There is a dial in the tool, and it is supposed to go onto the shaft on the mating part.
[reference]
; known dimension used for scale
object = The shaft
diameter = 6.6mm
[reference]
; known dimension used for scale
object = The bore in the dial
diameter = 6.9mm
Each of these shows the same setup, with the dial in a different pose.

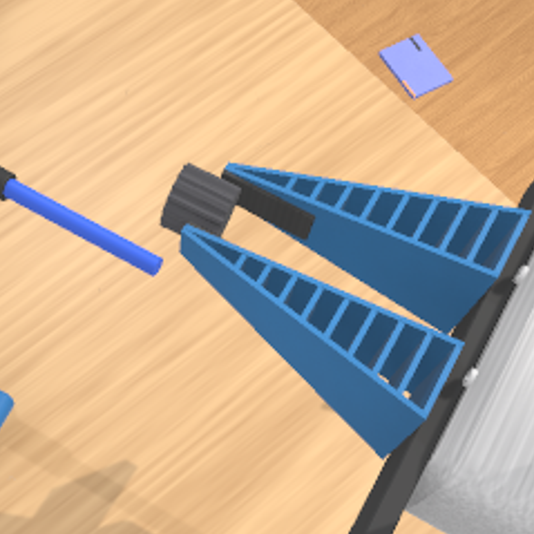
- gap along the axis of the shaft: 1.9 mm

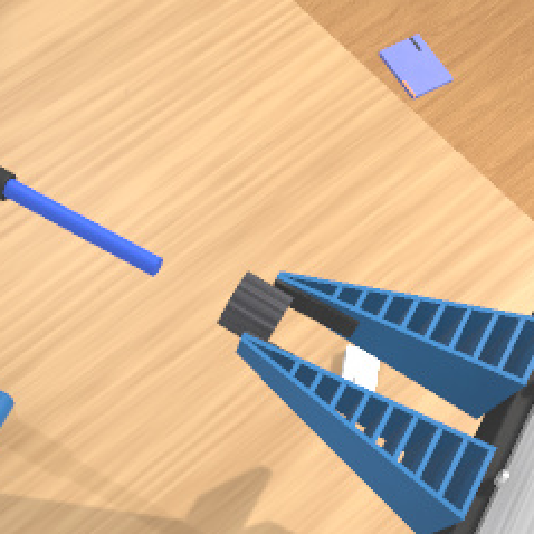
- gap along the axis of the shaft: 27.3 mm

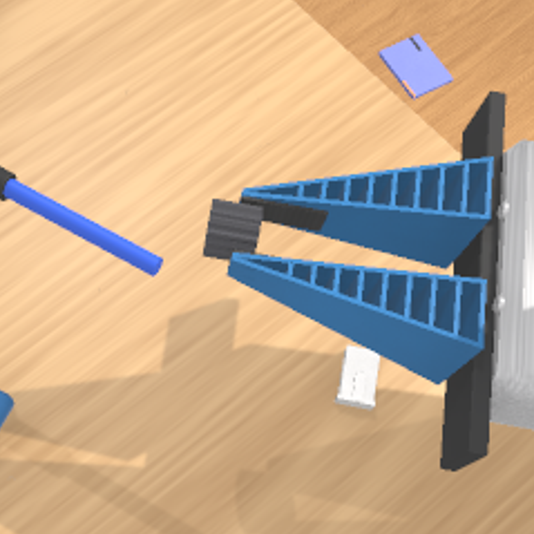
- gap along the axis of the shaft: 6.5 mm

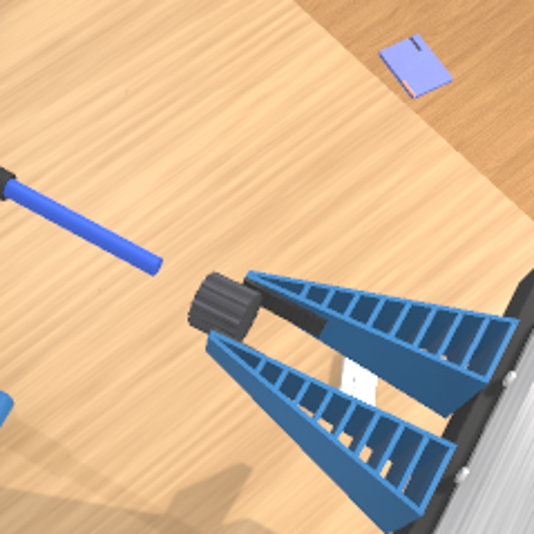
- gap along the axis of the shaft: 18.2 mm

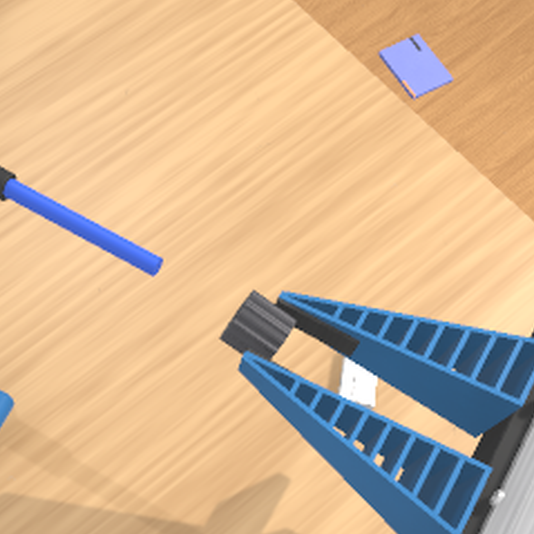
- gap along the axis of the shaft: 30.5 mm
